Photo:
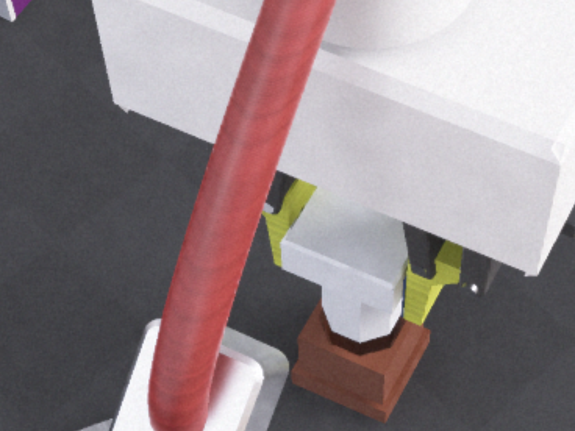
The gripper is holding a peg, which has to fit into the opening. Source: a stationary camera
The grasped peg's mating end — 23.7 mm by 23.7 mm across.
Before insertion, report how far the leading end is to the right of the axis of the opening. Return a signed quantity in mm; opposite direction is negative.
0
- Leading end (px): (362, 307)
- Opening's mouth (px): (362, 318)
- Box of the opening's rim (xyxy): [323, 285, 400, 352]
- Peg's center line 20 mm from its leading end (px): (363, 272)
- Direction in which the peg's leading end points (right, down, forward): [0.01, 0.42, 0.91]
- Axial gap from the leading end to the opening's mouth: 7 mm
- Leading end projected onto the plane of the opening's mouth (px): (362, 318)
